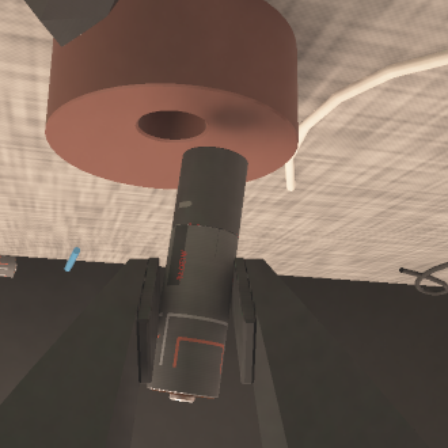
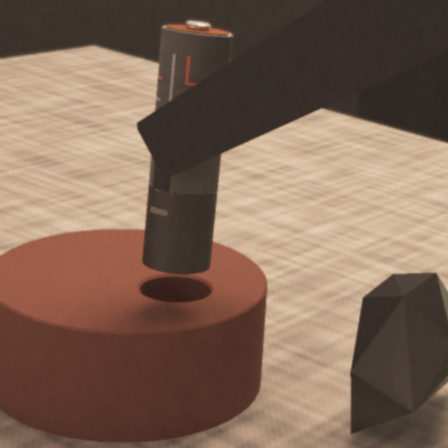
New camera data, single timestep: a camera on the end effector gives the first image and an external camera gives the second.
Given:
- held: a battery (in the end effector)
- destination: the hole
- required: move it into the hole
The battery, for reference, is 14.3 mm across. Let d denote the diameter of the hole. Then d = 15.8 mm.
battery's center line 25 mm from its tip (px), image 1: (199, 271)
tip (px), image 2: (176, 265)
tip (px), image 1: (215, 158)
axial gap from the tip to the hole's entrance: 9.7 mm
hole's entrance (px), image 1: (172, 127)

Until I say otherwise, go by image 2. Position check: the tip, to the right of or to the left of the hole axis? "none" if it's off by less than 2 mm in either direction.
none
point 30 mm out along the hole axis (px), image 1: (167, 254)
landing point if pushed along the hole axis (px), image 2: (174, 307)
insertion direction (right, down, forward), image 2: [-0.10, 0.94, 0.34]

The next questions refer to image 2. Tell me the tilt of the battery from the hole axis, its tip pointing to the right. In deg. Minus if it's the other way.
-3

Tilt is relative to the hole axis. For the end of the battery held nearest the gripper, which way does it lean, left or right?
right
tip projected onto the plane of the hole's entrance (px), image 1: (216, 117)

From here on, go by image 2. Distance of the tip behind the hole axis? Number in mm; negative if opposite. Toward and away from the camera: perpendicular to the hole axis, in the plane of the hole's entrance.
-11.4
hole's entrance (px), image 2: (175, 287)

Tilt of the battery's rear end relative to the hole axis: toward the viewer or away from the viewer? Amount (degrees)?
6° away
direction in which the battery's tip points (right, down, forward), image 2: [-0.13, 0.96, 0.23]
